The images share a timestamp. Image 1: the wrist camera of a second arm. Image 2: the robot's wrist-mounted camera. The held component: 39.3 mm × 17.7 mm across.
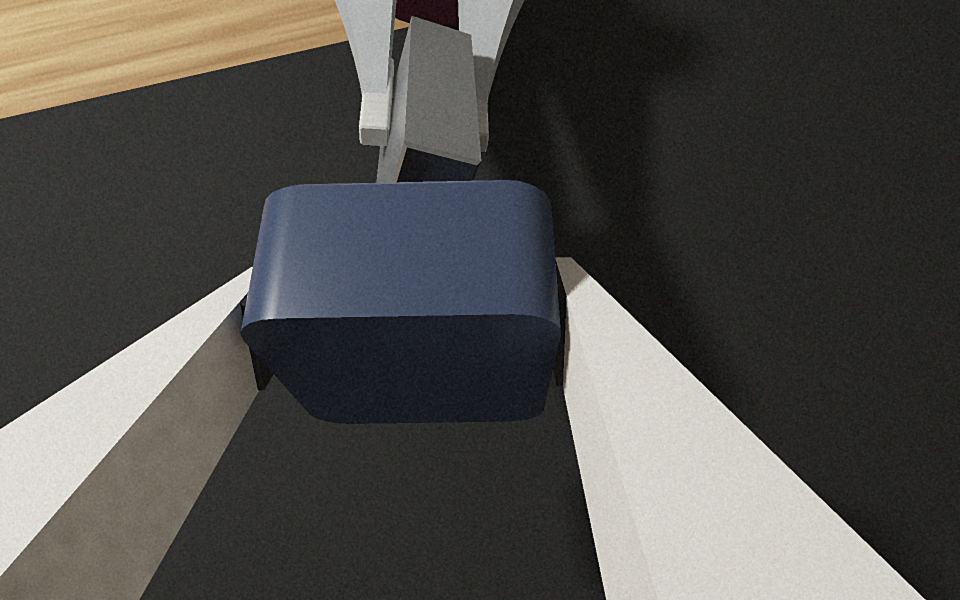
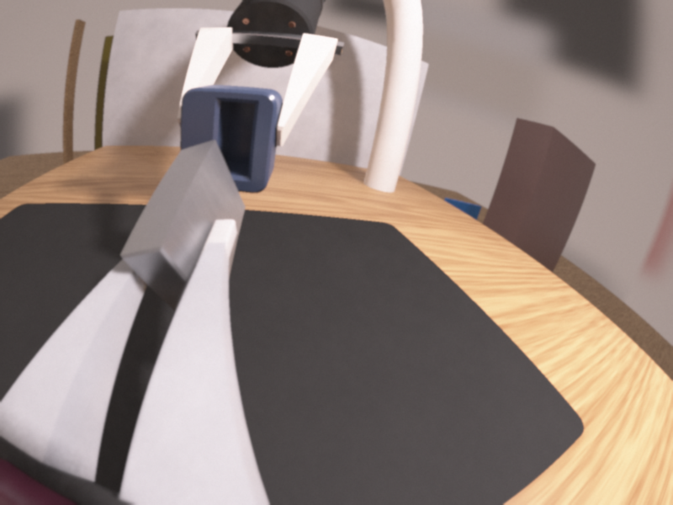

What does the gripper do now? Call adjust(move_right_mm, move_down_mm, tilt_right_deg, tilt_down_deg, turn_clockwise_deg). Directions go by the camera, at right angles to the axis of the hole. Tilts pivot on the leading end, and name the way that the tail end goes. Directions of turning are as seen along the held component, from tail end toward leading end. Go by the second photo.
adjust(5.8, -13.3, 0, -14, 21)

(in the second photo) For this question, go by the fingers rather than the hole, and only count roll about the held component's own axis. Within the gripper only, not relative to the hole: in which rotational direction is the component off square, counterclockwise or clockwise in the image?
Counterclockwise

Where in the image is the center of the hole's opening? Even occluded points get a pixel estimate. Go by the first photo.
[394, 258]

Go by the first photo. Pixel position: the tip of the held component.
[420, 218]

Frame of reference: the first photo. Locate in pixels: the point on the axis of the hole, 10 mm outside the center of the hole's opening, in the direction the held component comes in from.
[396, 218]

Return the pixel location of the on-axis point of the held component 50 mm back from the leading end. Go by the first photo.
[423, 106]

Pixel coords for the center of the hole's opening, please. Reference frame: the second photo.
[233, 140]

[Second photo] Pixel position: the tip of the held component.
[214, 178]

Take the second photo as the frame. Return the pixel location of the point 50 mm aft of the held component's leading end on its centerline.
[182, 261]

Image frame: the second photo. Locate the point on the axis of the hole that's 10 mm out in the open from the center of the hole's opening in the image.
[228, 145]

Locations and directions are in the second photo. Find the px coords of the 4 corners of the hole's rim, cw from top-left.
[219, 101], [254, 104], [247, 177], [215, 174]

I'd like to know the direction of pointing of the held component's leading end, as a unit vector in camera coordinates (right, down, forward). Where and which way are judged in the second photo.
[-0.03, -0.77, 0.64]

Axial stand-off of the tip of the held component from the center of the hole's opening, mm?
19.7 mm

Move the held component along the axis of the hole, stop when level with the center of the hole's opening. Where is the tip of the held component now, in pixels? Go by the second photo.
[226, 165]

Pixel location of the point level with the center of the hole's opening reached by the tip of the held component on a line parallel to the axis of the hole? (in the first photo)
[417, 290]

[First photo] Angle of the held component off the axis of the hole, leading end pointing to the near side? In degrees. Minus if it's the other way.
14.2

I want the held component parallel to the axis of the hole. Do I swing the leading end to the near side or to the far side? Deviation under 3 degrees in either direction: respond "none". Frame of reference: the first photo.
far side

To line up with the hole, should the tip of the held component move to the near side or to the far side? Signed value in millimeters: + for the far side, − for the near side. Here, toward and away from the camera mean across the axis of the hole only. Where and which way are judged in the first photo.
-13.5
